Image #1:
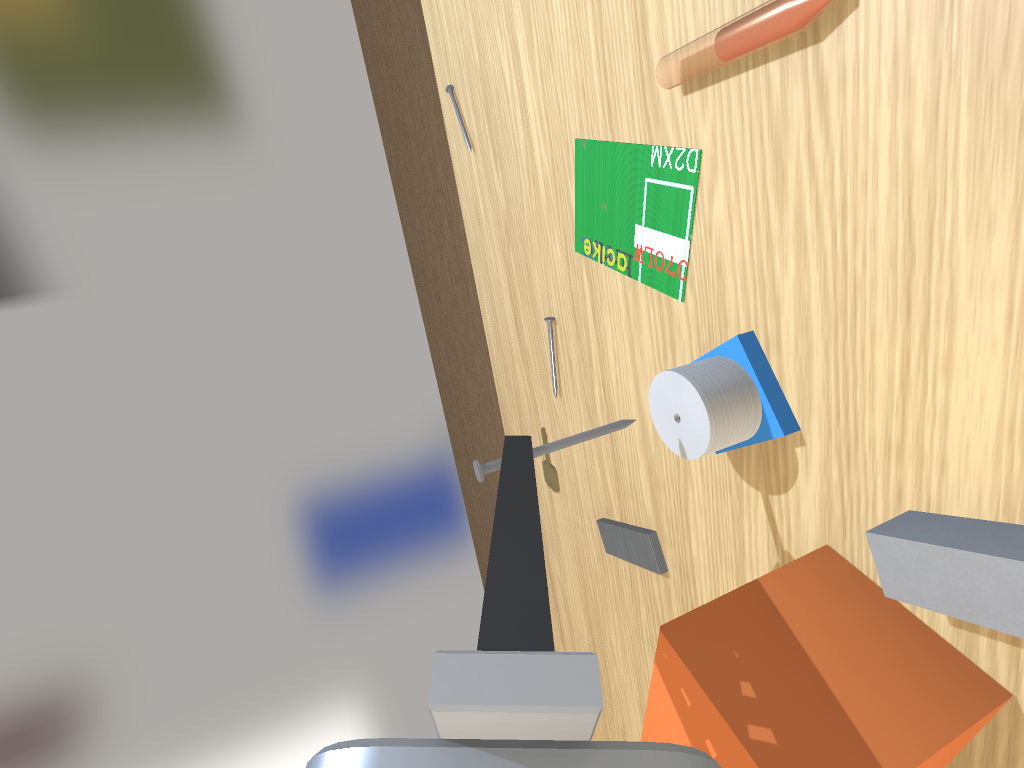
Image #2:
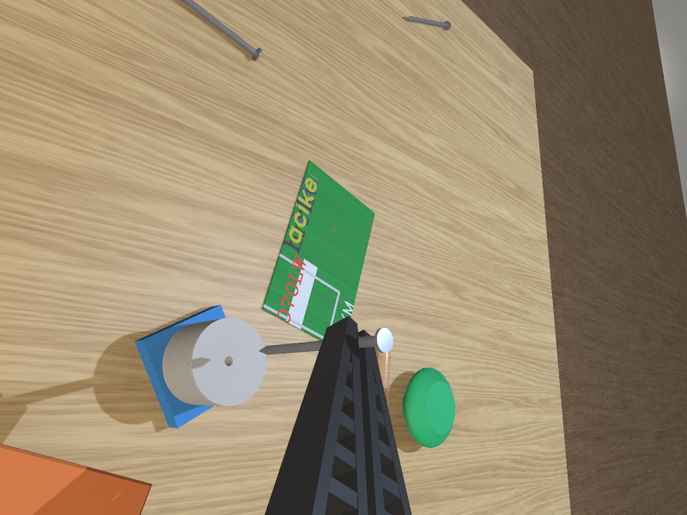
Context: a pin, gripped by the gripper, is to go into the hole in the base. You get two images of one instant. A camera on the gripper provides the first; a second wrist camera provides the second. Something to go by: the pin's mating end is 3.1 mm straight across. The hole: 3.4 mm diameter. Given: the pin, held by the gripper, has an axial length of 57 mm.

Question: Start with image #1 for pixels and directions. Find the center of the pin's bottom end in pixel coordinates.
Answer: (635, 419)

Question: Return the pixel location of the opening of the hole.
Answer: (677, 418)

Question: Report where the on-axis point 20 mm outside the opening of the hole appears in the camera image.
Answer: (627, 435)

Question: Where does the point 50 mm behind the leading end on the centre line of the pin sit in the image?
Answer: (497, 464)

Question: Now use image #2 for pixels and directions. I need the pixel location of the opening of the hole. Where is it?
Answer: (228, 361)

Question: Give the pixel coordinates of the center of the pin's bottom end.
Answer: (259, 350)

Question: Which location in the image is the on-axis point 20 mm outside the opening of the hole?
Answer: (262, 358)

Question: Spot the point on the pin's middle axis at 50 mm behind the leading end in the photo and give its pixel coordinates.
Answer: (366, 341)

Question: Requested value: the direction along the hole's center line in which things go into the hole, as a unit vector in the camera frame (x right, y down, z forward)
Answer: [-0.72, 0.17, 0.68]

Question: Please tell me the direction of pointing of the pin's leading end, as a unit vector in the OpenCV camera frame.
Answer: [-0.72, 0.17, 0.68]

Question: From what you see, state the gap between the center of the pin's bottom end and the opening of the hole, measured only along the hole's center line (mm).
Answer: 14 mm

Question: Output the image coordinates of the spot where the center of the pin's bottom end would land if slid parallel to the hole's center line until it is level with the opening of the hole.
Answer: (236, 352)

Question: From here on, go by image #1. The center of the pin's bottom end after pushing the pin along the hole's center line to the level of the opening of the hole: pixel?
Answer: (670, 408)

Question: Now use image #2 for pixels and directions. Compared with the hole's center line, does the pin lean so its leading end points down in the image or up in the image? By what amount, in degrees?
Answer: 0°

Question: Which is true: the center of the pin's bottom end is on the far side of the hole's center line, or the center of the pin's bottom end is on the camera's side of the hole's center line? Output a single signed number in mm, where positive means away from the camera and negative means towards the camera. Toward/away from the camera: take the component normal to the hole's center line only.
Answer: 3

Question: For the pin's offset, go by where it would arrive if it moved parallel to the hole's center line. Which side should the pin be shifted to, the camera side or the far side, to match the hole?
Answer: The camera side, 3 mm.

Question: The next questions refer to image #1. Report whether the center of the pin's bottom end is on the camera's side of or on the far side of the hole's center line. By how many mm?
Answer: far side, 2 mm

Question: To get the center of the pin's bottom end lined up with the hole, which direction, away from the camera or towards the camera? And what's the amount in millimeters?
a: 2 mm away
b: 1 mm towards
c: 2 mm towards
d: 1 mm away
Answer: c
